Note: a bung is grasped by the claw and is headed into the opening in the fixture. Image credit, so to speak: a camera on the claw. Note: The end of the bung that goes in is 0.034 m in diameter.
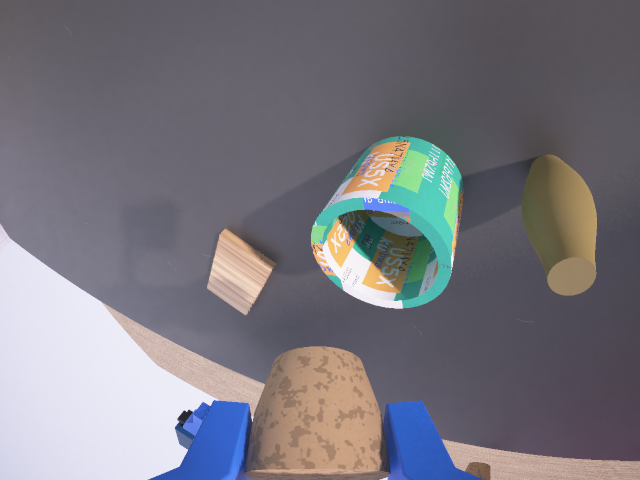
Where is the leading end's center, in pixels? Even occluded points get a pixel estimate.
(317, 367)
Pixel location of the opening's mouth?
(378, 260)
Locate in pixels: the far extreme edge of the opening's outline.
(362, 293)
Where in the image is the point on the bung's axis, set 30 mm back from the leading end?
(317, 469)
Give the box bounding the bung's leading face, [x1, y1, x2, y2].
[273, 346, 362, 384]
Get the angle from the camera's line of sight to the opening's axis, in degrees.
47°
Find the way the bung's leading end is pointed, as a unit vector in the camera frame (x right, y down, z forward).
[0.00, -0.67, 0.74]
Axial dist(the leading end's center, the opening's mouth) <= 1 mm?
No
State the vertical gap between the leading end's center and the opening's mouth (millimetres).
27.9 mm
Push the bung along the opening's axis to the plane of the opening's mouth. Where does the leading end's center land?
(351, 298)
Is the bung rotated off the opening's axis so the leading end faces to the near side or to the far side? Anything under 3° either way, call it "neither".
Far side
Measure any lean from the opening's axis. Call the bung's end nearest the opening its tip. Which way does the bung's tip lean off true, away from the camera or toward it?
Away
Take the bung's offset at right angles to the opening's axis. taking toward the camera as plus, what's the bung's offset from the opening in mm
-22.2 mm
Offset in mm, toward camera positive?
-22.2 mm
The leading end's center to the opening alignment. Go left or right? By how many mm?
Right, 2.5 mm
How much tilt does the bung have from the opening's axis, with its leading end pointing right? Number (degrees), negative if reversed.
-23
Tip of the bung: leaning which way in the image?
Left
